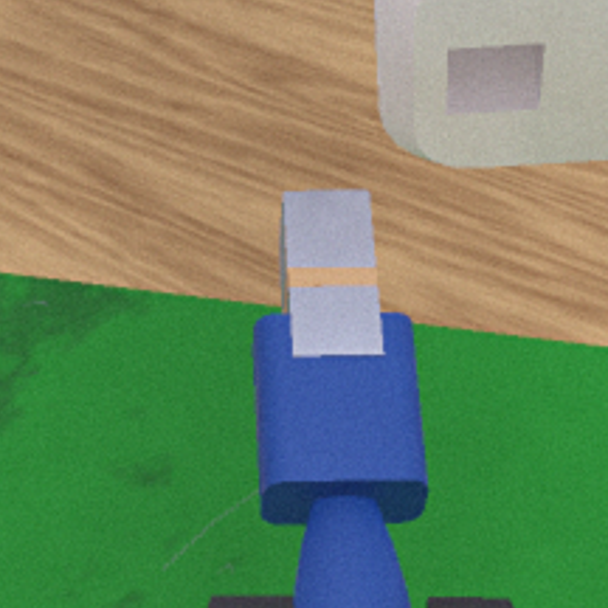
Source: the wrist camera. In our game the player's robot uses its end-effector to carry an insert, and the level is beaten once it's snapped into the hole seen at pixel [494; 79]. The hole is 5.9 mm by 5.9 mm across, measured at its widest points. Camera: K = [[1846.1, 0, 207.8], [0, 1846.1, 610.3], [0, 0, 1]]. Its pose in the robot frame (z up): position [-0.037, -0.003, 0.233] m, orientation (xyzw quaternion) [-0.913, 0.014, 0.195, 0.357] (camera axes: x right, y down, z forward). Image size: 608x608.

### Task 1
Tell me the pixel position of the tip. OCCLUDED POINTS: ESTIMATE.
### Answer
(322, 216)

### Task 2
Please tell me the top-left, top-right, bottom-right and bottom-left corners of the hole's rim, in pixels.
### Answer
(447, 49), (544, 42), (539, 109), (446, 115)

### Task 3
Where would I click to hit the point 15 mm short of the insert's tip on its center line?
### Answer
(338, 426)

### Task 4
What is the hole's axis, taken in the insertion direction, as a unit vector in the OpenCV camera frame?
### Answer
[0.01, -0.90, 0.45]

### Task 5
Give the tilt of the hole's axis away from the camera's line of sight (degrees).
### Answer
48

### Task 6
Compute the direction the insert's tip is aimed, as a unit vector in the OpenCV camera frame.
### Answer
[-0.03, -0.89, 0.45]

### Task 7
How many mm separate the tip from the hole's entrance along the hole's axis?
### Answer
9.5 mm

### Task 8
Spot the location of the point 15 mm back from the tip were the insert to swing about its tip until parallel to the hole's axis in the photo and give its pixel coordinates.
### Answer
(327, 427)

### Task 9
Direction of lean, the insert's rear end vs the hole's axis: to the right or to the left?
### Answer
right

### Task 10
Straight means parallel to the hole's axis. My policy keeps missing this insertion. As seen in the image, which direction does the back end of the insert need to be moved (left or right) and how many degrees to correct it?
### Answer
Left, 2 degrees

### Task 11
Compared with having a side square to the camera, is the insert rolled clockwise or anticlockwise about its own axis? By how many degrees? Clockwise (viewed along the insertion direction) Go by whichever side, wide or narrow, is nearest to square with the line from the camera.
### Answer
7° clockwise

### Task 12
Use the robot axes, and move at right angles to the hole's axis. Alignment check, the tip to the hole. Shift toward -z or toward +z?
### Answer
-z

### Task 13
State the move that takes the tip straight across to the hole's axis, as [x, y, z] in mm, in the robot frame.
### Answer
[10.5, 0.8, -2.7]

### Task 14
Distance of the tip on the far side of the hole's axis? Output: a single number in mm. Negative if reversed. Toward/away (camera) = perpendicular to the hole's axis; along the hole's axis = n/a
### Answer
0.0

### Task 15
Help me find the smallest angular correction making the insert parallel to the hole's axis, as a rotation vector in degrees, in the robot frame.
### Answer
[-1, 1, -2]

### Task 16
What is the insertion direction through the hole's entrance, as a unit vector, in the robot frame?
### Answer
[0.00, 0.96, 0.28]

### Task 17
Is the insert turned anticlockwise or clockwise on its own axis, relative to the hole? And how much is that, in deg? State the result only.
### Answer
7° clockwise

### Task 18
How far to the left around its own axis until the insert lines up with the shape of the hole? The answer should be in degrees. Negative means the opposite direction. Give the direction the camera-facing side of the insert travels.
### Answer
7
